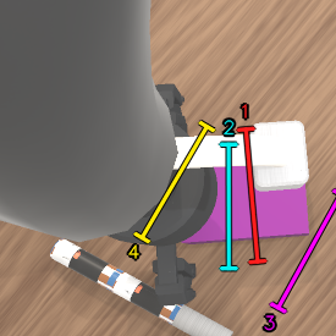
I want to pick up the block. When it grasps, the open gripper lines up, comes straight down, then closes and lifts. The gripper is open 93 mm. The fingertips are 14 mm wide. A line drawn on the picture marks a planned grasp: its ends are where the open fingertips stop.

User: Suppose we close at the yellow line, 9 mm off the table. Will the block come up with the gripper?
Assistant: No.
